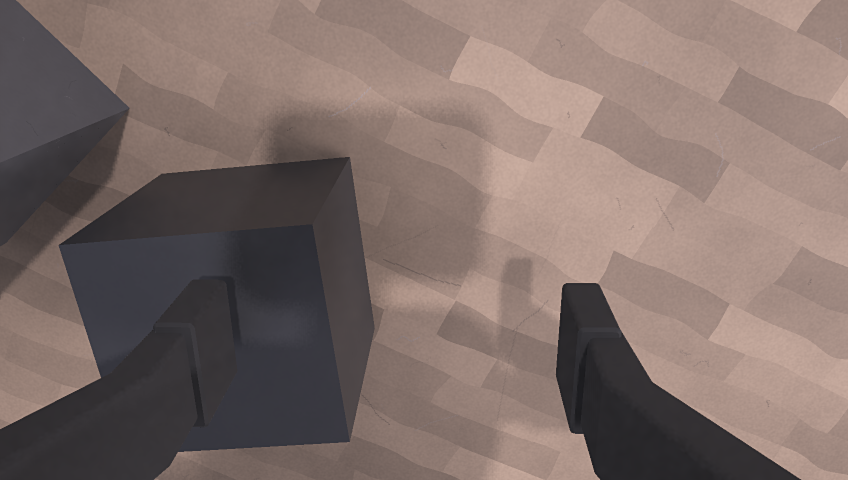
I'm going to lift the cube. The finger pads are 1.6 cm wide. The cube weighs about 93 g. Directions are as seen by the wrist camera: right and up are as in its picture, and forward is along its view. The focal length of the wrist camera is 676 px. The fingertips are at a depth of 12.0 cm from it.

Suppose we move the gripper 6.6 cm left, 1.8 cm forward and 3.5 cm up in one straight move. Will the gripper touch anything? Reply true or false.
true

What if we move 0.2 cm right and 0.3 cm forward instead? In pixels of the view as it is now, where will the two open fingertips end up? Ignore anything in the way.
(248, 326) and (566, 330)

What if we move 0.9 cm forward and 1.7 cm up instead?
(245, 232) and (549, 234)

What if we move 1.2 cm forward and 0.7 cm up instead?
(249, 284) and (546, 286)

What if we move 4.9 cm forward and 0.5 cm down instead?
(288, 322) and (518, 325)
